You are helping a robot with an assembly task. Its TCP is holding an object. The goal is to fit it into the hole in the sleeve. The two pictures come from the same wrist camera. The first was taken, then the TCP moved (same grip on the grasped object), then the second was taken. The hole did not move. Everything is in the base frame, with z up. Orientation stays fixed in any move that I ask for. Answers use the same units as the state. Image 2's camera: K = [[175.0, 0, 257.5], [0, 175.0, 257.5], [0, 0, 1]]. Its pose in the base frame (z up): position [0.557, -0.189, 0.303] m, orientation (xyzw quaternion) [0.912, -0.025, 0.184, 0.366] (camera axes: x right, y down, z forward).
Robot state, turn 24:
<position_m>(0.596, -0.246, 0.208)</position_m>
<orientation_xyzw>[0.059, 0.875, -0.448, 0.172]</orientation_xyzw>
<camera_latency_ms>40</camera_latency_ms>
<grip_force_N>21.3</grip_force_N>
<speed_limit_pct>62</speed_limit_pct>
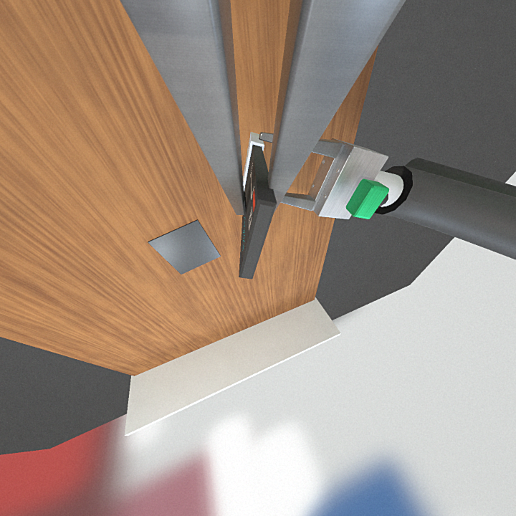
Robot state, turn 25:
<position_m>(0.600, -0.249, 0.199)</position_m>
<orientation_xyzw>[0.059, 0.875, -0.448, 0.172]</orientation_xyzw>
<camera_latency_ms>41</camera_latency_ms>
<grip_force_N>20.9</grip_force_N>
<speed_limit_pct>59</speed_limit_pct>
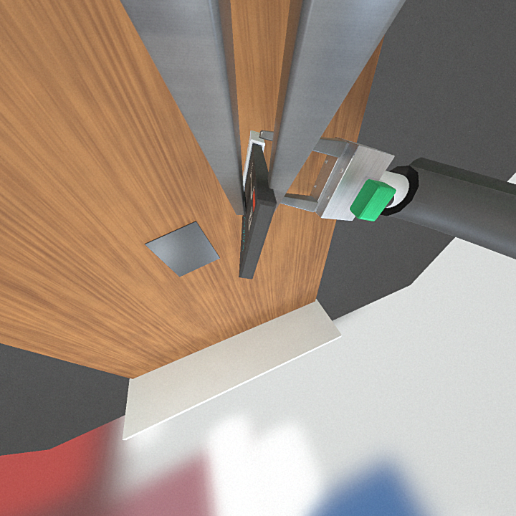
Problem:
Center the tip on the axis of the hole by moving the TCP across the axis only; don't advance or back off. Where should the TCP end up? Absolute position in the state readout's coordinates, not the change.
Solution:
(0.600, -0.249, 0.199)
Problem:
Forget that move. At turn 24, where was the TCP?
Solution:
(0.596, -0.246, 0.208)
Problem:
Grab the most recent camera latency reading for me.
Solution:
41 ms
